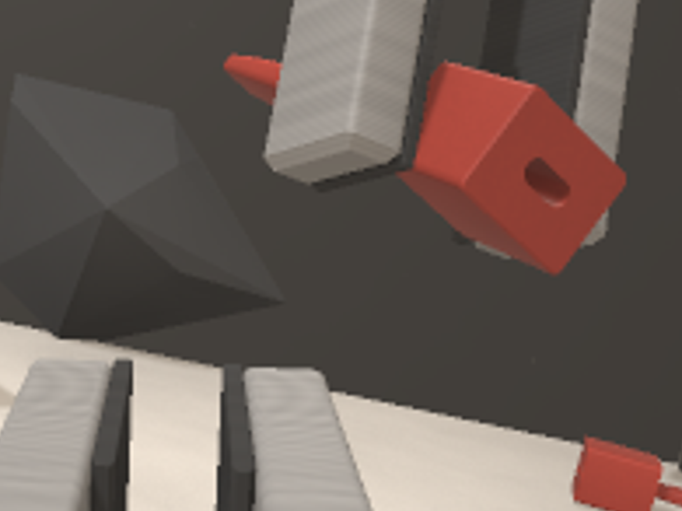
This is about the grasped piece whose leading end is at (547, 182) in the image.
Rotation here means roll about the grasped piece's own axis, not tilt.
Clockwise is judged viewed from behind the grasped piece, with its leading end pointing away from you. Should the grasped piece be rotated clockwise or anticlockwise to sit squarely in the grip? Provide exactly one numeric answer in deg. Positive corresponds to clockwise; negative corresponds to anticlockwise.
+18
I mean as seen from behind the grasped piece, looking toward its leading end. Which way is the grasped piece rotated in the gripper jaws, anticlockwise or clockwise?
anticlockwise
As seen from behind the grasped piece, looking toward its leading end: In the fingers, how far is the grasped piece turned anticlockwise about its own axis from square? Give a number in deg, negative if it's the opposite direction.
+18
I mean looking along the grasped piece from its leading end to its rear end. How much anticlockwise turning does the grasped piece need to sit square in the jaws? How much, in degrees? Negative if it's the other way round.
+18
